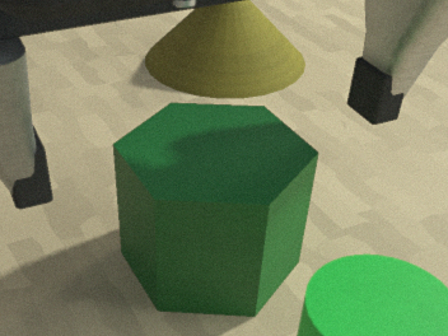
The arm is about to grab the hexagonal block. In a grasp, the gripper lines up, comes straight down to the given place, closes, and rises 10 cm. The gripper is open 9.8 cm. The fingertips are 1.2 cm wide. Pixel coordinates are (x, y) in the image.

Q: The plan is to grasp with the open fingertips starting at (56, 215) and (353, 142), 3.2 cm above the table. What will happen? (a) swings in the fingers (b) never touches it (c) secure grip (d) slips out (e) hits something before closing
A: c
